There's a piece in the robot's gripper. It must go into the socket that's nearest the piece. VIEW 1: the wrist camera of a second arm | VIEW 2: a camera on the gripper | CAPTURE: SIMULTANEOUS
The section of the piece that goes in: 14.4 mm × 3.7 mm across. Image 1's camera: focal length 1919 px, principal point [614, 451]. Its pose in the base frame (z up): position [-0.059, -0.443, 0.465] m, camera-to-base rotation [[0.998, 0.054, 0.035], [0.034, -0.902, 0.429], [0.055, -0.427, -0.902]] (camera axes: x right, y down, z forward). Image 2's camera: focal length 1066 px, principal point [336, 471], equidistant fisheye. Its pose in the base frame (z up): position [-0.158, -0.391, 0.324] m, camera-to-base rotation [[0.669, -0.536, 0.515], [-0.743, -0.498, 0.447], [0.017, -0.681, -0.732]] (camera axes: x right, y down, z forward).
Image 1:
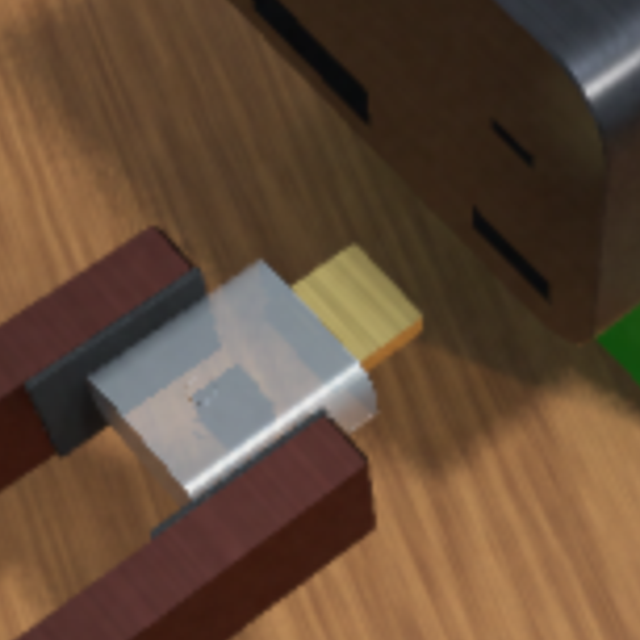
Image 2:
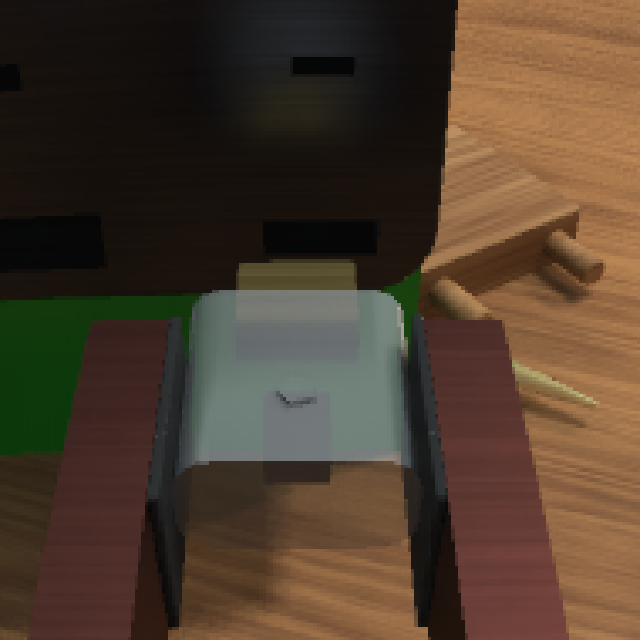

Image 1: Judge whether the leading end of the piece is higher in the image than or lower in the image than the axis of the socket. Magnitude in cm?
0.61 cm higher

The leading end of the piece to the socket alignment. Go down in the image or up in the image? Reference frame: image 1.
Down

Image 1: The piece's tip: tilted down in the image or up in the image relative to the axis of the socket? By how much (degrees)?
0°
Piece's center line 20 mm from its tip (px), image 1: [267, 372]
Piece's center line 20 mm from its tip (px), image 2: [296, 379]
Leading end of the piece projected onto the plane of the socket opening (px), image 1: [495, 211]
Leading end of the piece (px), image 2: [296, 273]

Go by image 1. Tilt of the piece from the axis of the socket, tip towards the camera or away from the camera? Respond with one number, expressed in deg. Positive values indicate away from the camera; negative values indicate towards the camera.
0
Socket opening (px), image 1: [511, 255]
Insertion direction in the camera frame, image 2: [-0.03, -0.73, 0.68]
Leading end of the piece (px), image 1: [389, 286]

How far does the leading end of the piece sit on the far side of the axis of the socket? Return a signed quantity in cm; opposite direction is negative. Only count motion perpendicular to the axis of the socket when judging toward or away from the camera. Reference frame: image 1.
-0.50

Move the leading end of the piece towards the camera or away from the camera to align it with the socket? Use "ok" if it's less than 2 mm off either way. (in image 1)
Away

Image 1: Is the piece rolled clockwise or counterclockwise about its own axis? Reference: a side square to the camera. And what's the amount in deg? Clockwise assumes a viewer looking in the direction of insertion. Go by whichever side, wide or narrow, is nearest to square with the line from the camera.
26° counterclockwise
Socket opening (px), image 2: [320, 237]
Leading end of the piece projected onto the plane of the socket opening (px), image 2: [296, 195]
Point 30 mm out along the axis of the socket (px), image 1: [338, 379]
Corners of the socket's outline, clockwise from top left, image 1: [472, 204], [550, 284], [549, 304], [473, 226]
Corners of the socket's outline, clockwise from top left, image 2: [262, 221], [378, 221], [377, 253], [263, 254]
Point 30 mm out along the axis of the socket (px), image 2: [325, 377]
